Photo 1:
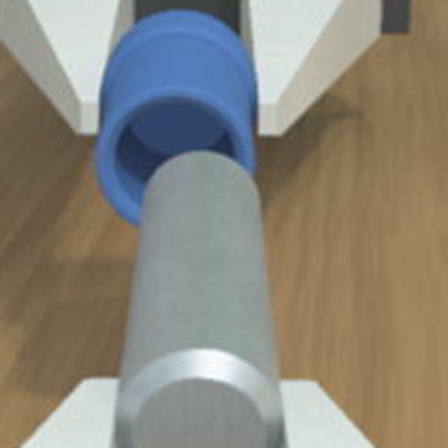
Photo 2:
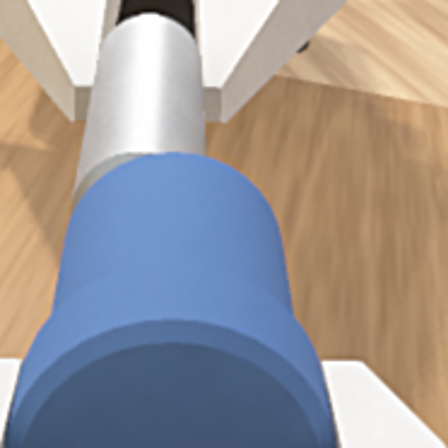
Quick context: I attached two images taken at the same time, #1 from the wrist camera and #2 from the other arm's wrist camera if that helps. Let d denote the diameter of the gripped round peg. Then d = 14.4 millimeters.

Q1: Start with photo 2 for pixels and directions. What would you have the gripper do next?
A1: Shift the gripped round peg 3.5 mm right and 1.5 mm closer to the camera. Then guide it straight in.
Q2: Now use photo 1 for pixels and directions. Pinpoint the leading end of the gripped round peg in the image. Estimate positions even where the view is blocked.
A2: (201, 202)
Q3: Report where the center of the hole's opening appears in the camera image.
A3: (174, 163)
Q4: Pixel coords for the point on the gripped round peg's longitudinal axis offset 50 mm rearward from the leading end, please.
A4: (199, 411)
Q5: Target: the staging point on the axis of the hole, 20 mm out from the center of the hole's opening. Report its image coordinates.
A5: (170, 221)
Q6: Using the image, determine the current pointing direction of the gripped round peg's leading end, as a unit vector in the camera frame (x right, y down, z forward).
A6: [0.00, -0.25, 0.97]
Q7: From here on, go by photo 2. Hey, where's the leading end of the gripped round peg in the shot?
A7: (139, 222)
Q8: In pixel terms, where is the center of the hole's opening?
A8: (173, 253)
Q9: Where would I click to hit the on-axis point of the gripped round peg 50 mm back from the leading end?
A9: (149, 71)
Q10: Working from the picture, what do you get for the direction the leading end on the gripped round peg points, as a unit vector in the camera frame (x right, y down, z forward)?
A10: [0.02, 0.26, -0.96]
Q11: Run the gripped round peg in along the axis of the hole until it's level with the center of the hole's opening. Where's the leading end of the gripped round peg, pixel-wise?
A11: (136, 265)
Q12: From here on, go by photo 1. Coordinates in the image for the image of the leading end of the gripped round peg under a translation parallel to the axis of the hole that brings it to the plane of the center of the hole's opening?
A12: (201, 173)
